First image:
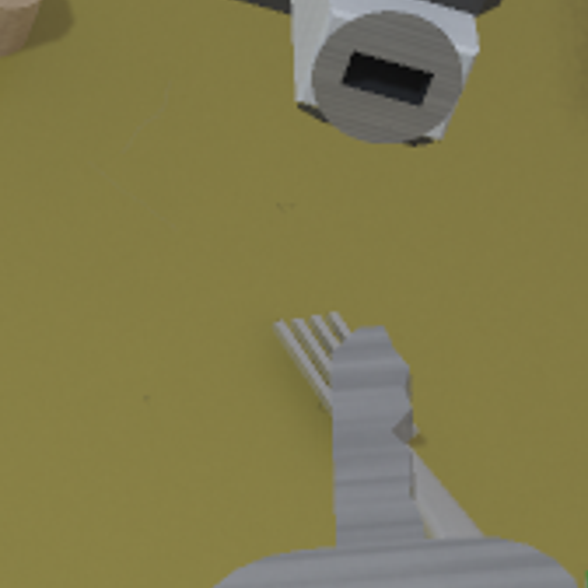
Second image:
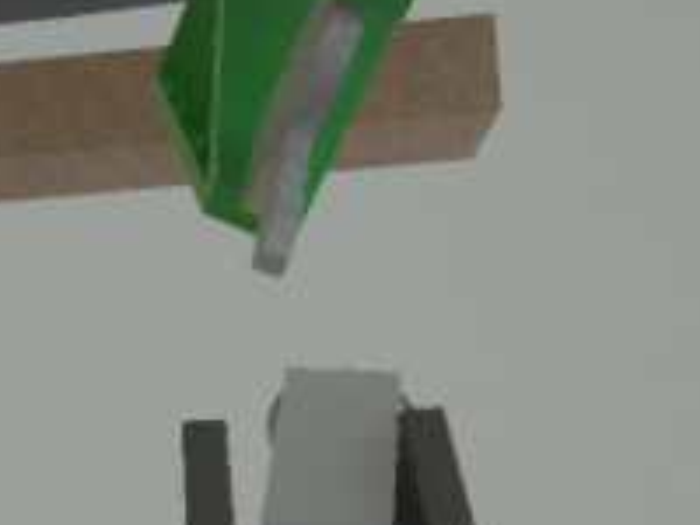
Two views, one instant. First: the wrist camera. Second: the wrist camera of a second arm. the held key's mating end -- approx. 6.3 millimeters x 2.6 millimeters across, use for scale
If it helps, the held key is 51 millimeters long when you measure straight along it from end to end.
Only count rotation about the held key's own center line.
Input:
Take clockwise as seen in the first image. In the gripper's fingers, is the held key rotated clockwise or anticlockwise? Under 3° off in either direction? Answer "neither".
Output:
neither
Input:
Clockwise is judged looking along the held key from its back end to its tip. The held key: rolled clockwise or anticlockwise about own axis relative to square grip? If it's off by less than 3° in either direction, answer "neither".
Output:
neither
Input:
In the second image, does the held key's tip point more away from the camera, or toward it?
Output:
Toward
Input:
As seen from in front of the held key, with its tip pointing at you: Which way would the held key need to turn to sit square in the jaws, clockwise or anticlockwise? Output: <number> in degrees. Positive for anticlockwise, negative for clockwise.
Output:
0.0
